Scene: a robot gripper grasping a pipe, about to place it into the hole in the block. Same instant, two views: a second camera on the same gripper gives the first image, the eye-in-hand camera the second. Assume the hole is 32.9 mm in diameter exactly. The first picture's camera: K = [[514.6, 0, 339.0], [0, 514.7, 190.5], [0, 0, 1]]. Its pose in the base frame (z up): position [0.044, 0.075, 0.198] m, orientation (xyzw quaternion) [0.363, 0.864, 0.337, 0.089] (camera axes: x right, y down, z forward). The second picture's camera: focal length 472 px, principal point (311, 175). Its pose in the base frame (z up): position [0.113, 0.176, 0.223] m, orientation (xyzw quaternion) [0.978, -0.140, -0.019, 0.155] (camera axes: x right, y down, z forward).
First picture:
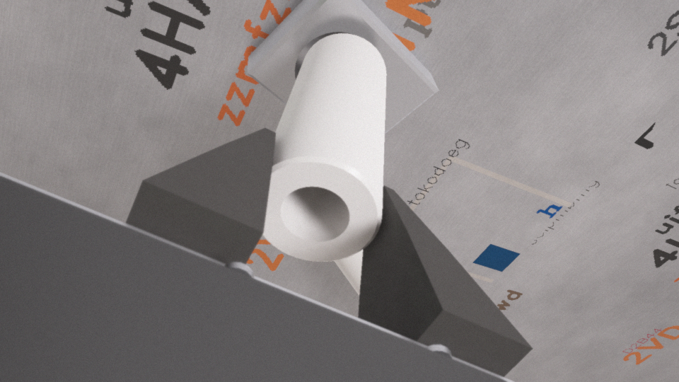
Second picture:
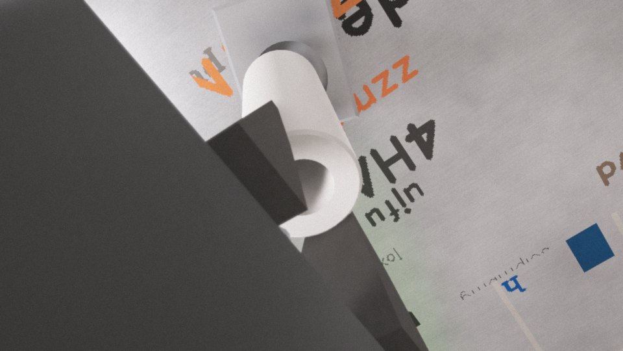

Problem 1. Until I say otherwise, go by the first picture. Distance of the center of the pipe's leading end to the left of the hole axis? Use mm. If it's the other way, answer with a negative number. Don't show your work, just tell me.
-2
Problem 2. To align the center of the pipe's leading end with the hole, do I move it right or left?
left
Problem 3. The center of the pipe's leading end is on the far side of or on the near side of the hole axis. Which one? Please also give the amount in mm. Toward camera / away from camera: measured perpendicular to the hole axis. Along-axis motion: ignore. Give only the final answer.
near side, 3 mm
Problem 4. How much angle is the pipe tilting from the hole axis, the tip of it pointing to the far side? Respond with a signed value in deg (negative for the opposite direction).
7
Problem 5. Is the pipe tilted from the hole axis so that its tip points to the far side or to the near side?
far side
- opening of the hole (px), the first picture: (336, 72)
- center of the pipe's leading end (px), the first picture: (343, 75)
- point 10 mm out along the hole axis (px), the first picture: (339, 84)
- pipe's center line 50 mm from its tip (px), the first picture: (330, 141)
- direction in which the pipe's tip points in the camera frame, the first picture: [0.09, -0.57, 0.82]
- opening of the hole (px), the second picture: (289, 80)
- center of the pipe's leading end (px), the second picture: (281, 88)
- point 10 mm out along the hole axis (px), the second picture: (288, 83)
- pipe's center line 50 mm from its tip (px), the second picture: (291, 135)
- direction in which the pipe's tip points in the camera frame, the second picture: [-0.12, -0.46, 0.88]
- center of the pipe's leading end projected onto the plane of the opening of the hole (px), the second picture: (282, 85)
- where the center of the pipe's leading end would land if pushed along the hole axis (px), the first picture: (341, 64)
